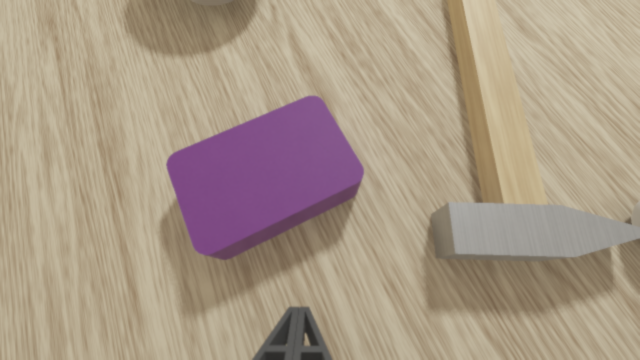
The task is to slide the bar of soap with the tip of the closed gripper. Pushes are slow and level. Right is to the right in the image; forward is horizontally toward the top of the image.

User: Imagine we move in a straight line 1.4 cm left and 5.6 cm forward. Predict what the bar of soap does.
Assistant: It slides along with almost no turn.
